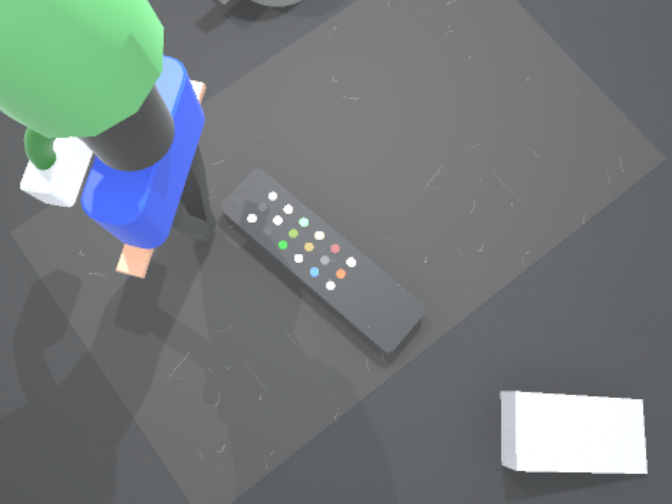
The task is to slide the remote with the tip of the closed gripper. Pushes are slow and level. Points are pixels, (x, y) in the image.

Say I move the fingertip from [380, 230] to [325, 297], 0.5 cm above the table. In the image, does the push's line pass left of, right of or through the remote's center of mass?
Right of it

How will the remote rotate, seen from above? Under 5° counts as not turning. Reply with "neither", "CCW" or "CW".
CW
